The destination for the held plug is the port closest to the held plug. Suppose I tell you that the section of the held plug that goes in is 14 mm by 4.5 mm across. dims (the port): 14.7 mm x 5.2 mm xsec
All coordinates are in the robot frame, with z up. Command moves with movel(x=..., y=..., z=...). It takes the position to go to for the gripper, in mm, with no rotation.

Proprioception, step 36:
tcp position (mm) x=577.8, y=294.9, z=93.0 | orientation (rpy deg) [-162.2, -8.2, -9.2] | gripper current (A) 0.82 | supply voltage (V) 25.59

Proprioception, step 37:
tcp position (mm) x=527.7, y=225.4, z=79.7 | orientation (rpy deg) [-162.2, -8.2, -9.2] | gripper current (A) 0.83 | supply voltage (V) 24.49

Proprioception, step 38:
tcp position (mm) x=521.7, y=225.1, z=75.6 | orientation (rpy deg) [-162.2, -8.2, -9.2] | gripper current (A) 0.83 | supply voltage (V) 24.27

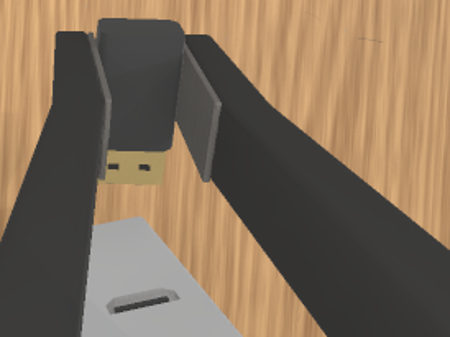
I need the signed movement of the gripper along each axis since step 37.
x=-6.0, y=-0.3, z=-4.1
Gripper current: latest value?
0.83 A
